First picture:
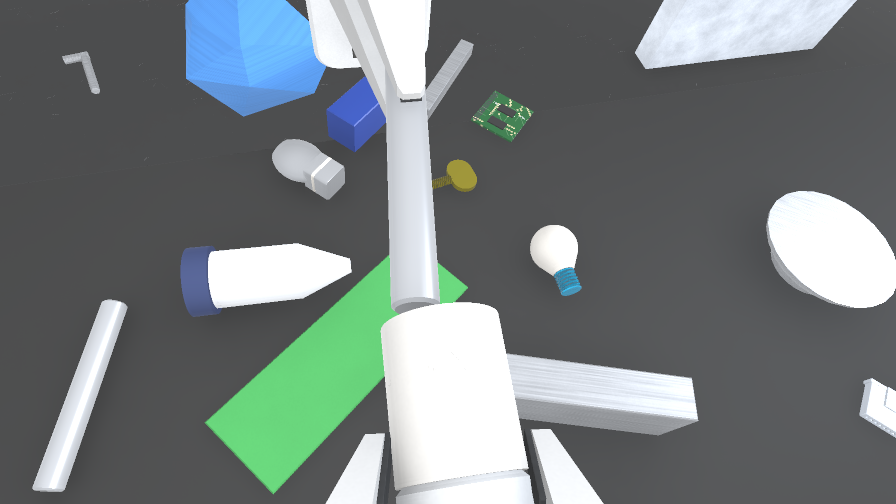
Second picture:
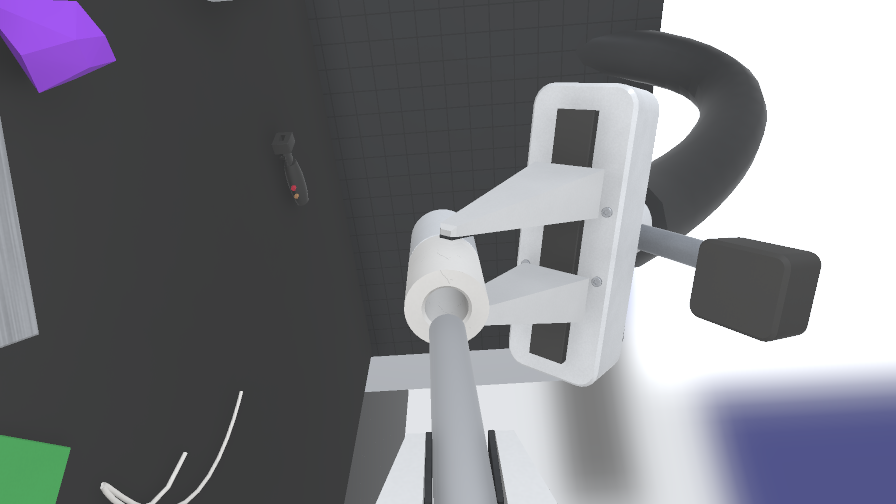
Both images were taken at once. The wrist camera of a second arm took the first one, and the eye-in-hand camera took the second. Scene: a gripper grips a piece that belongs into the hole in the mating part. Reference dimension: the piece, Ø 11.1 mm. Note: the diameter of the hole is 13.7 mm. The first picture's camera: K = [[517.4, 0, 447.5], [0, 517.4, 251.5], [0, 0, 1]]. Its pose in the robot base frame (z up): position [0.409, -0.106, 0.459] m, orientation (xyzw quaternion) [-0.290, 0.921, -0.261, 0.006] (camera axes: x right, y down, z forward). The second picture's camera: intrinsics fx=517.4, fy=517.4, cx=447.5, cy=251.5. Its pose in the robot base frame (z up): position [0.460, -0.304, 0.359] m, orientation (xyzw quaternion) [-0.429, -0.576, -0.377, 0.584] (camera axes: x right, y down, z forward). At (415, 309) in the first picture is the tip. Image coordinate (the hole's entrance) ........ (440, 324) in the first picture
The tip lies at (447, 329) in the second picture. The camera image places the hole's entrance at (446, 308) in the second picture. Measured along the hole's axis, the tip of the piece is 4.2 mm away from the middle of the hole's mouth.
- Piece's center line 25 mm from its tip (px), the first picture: (411, 212)
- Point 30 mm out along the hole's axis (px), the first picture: (423, 209)
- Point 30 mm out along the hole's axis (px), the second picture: (450, 363)
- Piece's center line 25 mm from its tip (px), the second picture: (451, 371)
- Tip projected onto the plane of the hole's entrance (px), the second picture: (446, 323)
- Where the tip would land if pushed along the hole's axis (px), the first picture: (418, 327)

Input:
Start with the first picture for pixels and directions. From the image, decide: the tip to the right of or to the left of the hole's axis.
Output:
Left

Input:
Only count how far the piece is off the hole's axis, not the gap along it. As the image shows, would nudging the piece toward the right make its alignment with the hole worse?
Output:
No

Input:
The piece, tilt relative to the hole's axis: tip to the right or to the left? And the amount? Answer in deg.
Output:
4.1° left

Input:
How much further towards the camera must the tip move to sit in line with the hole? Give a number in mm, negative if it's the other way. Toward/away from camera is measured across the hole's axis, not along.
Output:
-0.4

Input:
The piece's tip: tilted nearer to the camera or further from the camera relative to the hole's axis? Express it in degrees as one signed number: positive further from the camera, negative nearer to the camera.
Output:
0.5

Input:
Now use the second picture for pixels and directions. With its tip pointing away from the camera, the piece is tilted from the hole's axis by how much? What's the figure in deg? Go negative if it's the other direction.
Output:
4.0

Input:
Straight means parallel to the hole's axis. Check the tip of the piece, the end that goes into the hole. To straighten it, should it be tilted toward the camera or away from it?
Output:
Toward the camera
